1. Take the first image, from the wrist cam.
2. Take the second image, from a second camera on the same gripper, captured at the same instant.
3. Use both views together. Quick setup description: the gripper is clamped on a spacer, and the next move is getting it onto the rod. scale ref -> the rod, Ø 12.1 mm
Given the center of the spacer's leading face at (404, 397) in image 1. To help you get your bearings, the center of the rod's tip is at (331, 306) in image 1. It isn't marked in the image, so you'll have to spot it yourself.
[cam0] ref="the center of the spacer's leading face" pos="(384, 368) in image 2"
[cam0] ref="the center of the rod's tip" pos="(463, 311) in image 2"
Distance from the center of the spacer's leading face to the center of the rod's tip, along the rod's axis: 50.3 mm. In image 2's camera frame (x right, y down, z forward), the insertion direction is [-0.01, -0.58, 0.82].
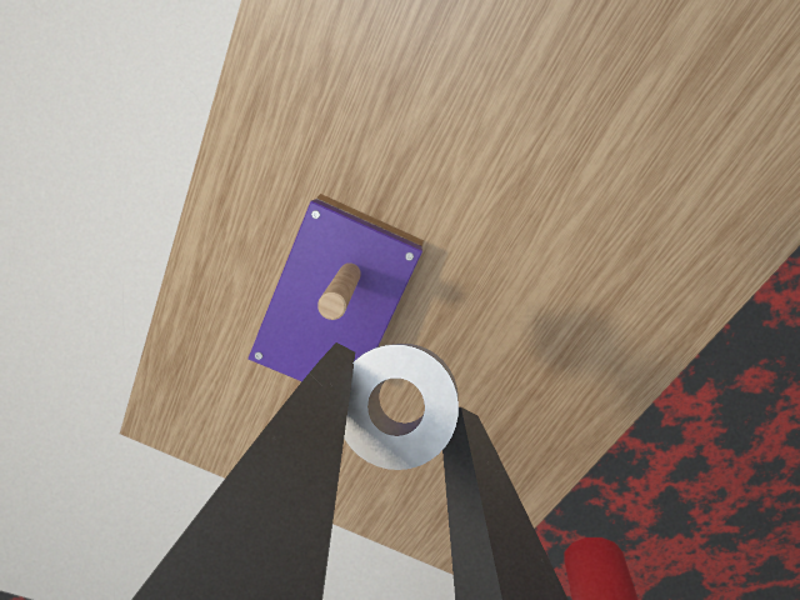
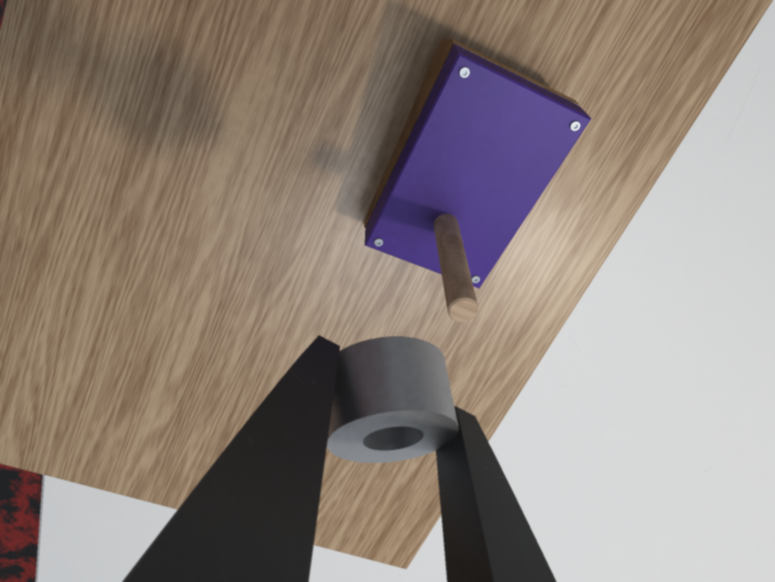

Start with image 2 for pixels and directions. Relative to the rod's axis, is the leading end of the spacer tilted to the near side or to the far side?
near side

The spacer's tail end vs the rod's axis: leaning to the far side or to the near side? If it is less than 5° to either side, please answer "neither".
far side

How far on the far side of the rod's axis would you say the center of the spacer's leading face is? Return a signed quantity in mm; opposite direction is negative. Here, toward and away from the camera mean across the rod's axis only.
-21.5

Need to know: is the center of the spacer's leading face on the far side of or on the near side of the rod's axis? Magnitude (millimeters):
21.5 mm to the near side

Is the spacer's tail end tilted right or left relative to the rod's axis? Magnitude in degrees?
4° right

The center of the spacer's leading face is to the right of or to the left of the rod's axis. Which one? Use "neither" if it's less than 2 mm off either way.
left

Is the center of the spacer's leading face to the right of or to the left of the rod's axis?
left
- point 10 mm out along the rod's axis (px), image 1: (328, 313)
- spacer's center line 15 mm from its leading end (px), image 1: (398, 403)
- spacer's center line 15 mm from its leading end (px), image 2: (390, 415)
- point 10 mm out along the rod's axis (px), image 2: (466, 327)
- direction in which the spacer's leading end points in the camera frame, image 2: [-0.12, -0.80, 0.59]
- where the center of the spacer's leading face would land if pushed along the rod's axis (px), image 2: (383, 274)
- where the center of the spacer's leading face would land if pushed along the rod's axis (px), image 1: (404, 346)
